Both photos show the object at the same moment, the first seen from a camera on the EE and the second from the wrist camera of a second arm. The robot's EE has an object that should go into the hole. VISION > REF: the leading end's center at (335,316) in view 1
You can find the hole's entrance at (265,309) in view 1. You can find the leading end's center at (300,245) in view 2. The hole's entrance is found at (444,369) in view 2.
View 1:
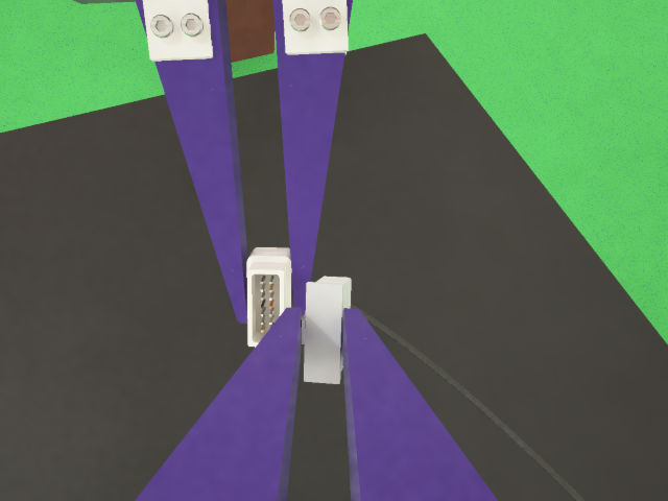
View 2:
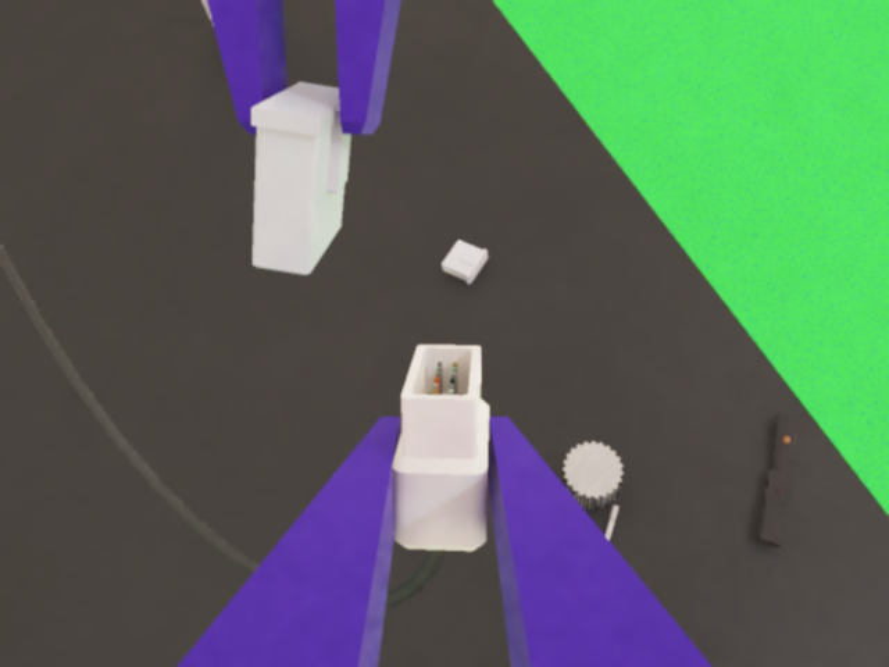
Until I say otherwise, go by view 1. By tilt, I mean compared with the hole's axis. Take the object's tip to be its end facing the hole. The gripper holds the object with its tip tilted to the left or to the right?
The tip is tilted to the right.
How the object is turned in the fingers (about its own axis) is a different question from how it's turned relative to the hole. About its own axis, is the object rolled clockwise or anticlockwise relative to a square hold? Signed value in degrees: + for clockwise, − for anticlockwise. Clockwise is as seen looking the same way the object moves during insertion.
1
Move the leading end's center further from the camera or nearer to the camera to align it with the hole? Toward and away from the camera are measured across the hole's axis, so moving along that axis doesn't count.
Further
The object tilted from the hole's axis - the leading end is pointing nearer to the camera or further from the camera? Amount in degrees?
8° further
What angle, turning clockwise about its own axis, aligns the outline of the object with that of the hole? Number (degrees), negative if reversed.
0
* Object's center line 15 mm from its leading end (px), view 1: (326,328)
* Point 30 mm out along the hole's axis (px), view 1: (252,350)
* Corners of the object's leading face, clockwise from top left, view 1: (322,275), (351,277), (348,357), (319,355)
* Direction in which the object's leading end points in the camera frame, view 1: [0.14, -0.07, 0.99]
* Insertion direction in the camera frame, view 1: [-0.01, -0.23, 0.97]
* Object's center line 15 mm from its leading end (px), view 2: (306,137)
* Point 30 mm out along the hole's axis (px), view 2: (443,168)
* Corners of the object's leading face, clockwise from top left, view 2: (292,219), (341,227), (308,276), (250,267)
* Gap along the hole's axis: 19.9 mm
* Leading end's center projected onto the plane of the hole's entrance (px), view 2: (308,378)
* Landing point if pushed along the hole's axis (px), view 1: (334,293)
